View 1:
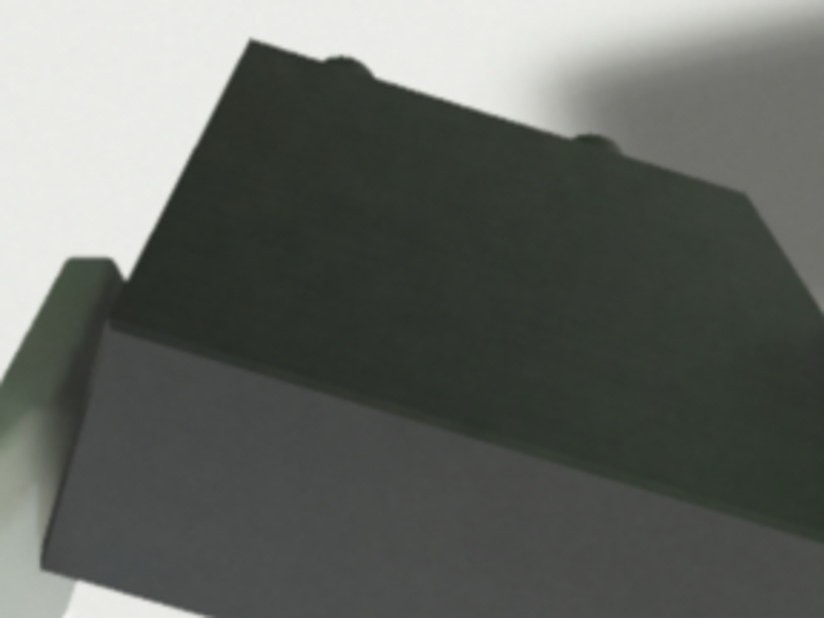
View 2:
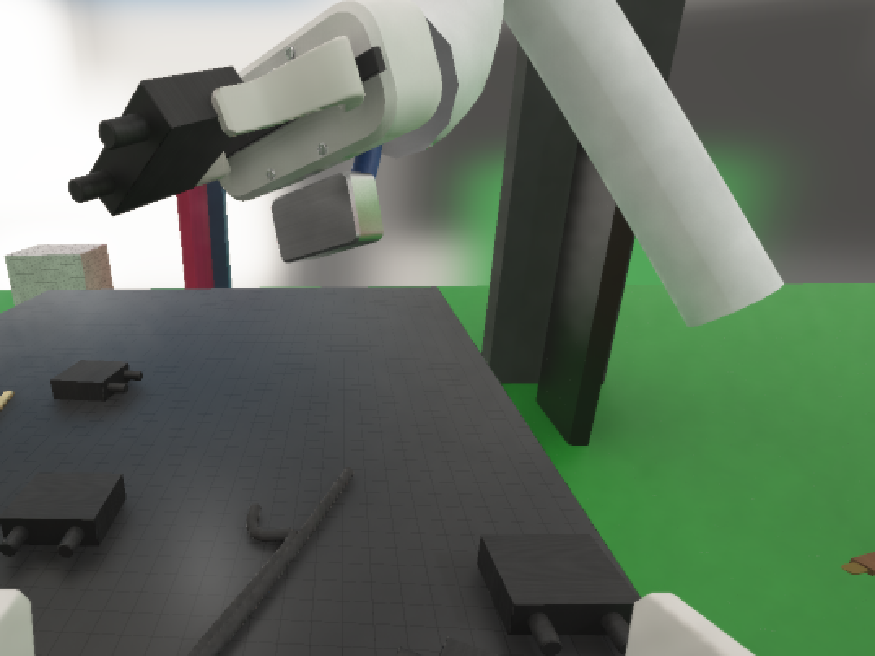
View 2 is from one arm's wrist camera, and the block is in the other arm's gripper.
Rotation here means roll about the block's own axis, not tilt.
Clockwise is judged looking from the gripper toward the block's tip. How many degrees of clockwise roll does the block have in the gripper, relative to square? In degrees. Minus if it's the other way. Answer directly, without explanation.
16.5
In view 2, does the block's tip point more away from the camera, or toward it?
toward
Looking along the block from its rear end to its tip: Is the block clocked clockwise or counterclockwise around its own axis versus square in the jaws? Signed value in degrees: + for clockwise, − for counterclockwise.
16.5
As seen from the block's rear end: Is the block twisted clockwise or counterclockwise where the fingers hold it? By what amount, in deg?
16.5 degrees clockwise
